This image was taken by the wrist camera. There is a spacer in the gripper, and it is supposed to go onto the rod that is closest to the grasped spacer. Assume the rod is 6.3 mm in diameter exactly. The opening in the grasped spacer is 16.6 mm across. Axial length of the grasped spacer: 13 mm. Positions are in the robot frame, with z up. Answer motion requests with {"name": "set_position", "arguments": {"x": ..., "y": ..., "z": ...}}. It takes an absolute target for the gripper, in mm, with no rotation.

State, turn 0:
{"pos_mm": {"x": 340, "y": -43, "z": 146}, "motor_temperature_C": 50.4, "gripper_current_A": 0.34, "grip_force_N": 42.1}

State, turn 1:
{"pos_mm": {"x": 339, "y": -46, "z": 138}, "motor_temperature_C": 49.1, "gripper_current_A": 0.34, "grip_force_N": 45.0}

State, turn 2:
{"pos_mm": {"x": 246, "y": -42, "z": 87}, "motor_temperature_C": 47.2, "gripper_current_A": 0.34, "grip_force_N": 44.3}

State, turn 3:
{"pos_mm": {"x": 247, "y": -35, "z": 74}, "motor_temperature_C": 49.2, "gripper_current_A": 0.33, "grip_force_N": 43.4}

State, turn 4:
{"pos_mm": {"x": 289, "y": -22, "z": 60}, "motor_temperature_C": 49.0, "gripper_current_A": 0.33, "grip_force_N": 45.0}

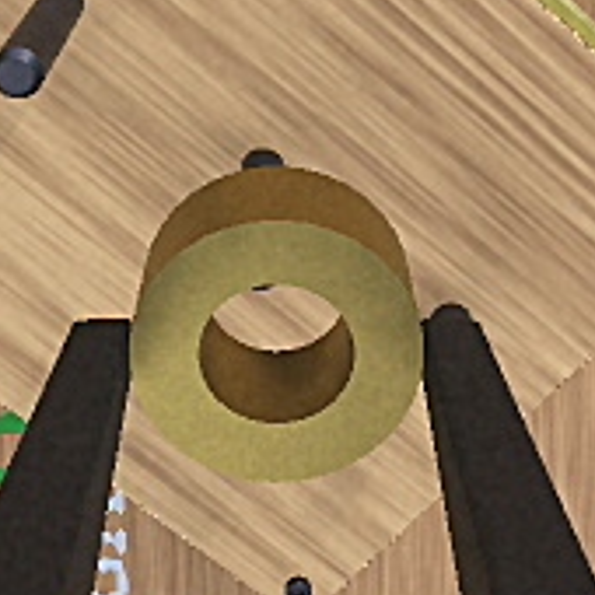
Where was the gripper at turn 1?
{"x": 339, "y": -46, "z": 138}
